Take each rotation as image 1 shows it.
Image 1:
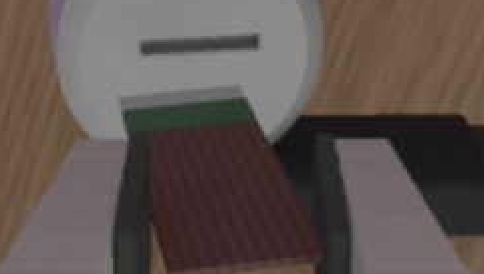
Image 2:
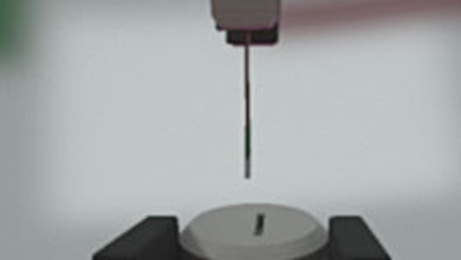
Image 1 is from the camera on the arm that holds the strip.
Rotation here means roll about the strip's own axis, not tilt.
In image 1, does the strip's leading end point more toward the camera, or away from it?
away
